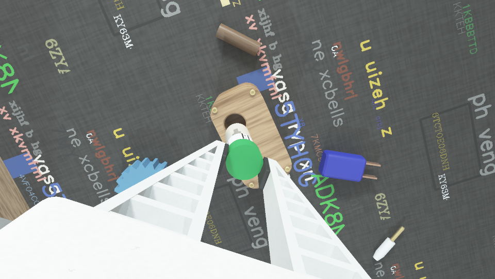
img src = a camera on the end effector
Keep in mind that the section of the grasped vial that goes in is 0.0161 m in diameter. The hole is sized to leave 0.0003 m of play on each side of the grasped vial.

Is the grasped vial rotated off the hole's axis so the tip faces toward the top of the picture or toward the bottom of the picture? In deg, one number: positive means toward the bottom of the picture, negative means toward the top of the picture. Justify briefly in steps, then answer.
Tip at [237, 134]
50 mm back along its center line: [243, 158]
If it were straight, that would be at [236, 156]
The difference has a component of 2.5 px toward the bottom of the picture
At about 1.8 px/mm, that's 2.5 / 1.8 = 1.4 mm
Its tail end leans asin(1.4 / 50) = 2° that way, so its tip points toward the top of the picture
Final answer: -2

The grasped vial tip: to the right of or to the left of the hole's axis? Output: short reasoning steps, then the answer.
Tip at [237, 134], hole at [235, 124]
Gap along the axis ≈ 28.3 mm
Pushed straight in, it lands at [237, 125]
Its miss has a component of 2.1 px to the right
Scale that way ≈ 1.32 px/mm
Offset = 2.1 / 1.32 = 1.6 mm
Final answer: Right

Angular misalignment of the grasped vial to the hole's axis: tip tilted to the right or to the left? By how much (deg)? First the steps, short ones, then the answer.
Tip at [237, 134]
50 mm back along its center line: [243, 158]
If it were straight, that would be at [236, 156]
The difference has a component of 7.0 px to the right
At about 1.88 px/mm, that's 7.0 / 1.88 = 3.7 mm
Its tail end leans asin(3.7 / 50) = 4° that way, so its tip points to the left
Final answer: 4° left

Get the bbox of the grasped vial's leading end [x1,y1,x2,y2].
[226, 124, 247, 144]

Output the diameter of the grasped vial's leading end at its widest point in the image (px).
21

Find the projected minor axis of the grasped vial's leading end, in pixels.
20

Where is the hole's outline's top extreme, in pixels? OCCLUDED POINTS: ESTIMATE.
[235, 114]

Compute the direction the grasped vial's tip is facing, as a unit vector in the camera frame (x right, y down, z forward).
[-0.10, -0.28, 0.95]

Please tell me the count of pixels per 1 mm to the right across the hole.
1.3

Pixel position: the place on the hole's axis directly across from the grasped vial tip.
[234, 133]
